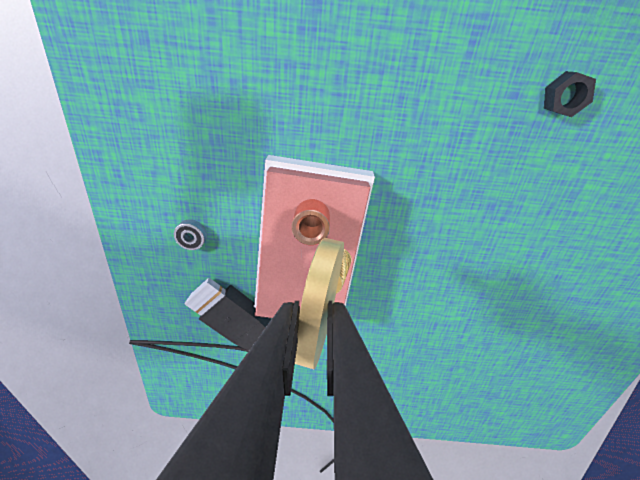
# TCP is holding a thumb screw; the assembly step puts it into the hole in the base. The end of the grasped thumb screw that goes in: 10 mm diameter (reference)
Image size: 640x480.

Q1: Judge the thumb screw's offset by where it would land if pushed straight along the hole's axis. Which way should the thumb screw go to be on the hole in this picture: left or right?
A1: left
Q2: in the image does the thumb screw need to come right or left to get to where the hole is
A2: left
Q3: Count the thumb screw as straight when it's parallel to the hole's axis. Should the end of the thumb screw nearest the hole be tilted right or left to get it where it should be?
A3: left
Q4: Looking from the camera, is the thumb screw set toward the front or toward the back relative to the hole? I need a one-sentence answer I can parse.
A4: It is set toward the back.
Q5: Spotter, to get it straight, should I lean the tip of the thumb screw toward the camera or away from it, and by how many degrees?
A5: Toward the camera, 3°
